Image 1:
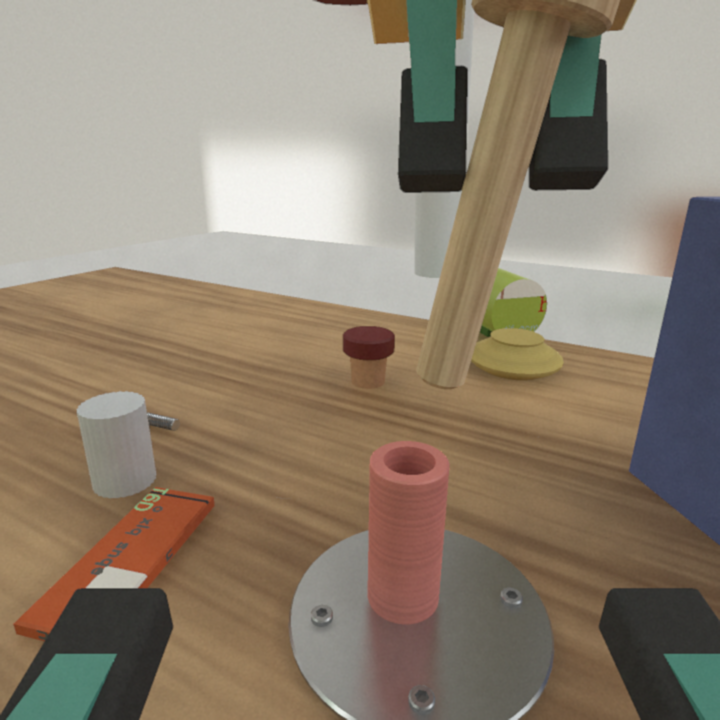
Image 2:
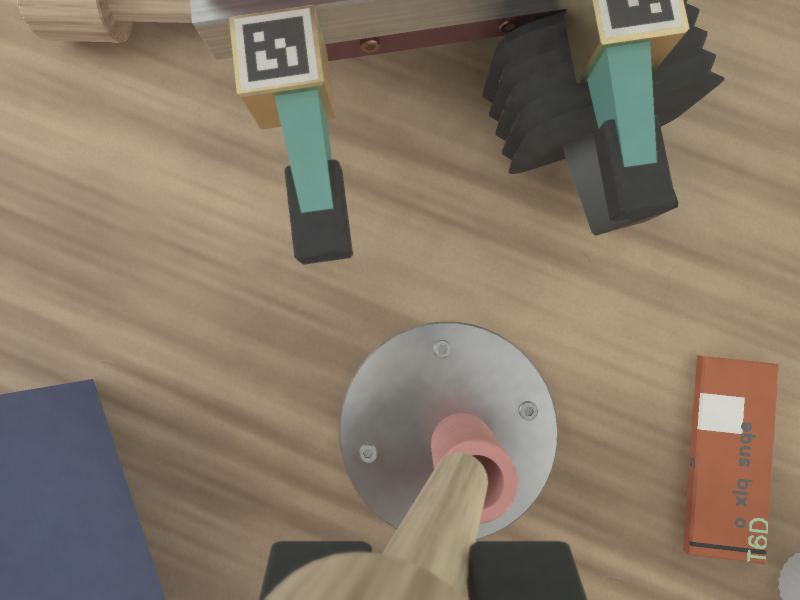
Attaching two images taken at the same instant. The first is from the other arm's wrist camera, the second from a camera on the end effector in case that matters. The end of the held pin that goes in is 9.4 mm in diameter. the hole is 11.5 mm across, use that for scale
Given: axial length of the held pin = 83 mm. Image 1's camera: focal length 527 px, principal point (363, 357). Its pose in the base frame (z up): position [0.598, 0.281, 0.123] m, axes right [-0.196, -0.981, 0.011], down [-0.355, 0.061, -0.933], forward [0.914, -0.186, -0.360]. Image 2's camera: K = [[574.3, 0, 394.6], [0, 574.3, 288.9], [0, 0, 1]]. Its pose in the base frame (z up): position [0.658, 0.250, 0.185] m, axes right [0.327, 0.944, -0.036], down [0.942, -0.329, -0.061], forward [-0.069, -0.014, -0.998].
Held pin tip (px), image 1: (438, 380)
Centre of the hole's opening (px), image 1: (409, 460)
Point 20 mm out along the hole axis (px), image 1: (413, 376)
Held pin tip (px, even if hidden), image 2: (461, 478)
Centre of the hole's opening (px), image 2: (476, 482)
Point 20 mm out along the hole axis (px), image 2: (488, 513)
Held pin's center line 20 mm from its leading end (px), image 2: (445, 515)
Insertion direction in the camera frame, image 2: [0.04, 0.06, 1.00]
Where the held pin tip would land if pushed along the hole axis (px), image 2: (452, 450)
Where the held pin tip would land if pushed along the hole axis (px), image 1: (432, 479)

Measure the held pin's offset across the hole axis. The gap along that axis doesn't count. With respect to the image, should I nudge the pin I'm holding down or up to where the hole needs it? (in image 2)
down

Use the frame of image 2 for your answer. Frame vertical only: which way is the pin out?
Toward the top

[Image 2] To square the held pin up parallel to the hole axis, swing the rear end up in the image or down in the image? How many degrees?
0°

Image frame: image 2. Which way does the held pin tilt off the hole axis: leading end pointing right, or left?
Right

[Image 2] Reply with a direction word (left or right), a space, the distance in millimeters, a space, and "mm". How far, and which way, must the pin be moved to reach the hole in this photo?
right 5.1 mm

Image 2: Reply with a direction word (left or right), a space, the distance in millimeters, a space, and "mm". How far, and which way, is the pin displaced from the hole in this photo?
left 5.1 mm
